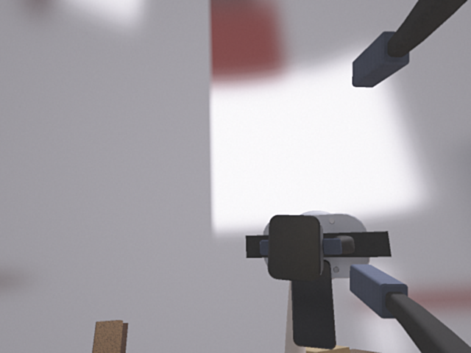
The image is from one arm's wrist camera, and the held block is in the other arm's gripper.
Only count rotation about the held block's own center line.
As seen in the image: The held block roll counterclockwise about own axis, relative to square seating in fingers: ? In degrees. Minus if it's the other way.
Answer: -4
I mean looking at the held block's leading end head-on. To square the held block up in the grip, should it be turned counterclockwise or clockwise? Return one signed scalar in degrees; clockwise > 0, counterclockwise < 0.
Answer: -4
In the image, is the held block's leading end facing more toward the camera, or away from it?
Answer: toward
